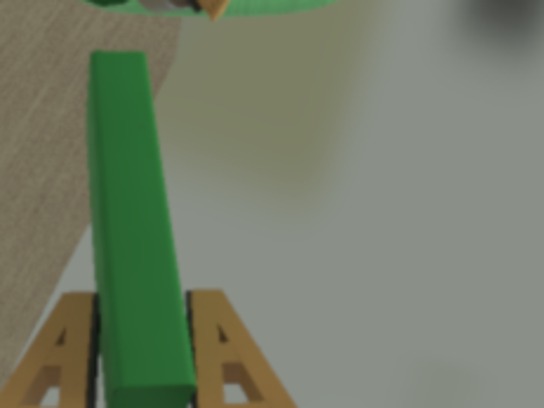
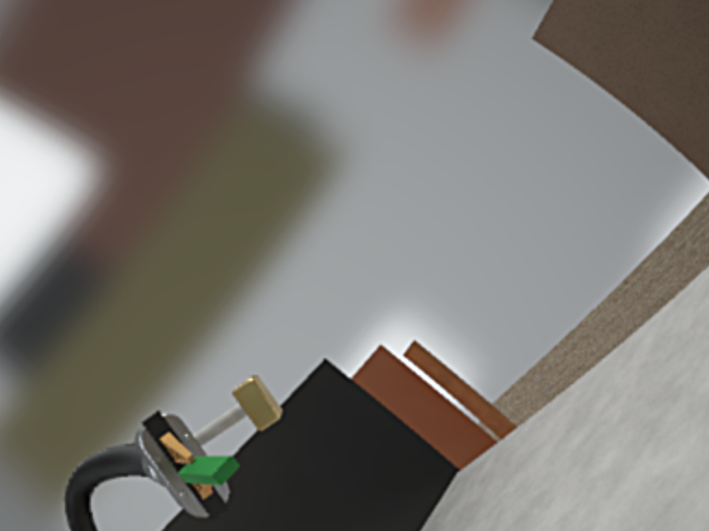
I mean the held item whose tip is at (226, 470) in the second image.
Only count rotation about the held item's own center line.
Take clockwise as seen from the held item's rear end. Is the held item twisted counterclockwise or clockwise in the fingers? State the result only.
clockwise
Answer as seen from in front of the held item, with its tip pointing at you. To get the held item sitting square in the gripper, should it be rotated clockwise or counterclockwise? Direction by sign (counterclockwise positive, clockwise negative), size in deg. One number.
-8
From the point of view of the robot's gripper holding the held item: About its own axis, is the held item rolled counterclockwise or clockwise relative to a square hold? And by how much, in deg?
clockwise, 8 degrees
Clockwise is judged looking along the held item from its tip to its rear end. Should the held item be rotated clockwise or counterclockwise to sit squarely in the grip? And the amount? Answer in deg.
clockwise, 8 degrees
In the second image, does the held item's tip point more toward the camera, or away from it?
toward
